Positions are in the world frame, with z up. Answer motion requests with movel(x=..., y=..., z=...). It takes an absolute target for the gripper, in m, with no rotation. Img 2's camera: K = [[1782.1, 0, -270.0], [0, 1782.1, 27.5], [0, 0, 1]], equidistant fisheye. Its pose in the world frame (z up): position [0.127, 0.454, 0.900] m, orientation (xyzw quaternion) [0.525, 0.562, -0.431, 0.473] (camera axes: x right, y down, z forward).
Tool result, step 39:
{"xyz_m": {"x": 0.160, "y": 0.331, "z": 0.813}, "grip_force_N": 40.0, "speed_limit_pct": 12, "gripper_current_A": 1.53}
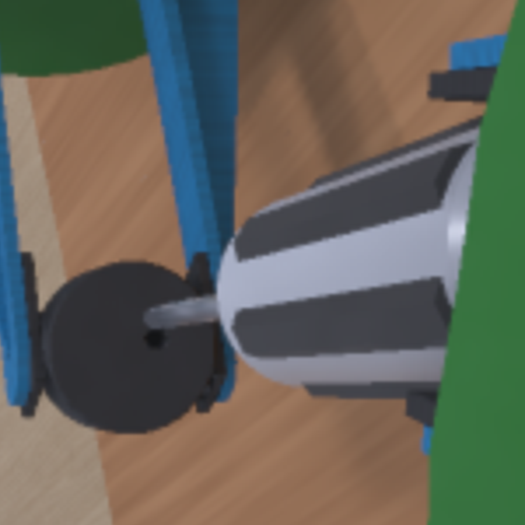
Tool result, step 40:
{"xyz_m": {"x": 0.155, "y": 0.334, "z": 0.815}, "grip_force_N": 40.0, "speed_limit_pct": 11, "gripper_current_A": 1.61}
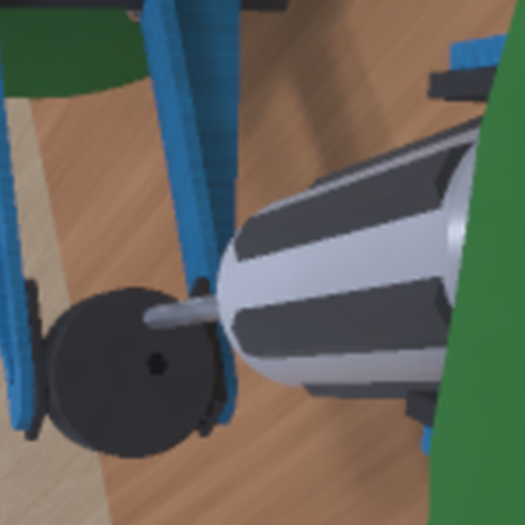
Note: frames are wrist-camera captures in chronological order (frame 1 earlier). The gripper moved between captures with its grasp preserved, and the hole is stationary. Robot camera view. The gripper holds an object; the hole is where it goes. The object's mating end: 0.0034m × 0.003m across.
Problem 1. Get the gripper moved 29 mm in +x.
movel(x=0.184, y=0.334, z=0.815)
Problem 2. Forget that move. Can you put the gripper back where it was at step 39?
movel(x=0.160, y=0.331, z=0.813)
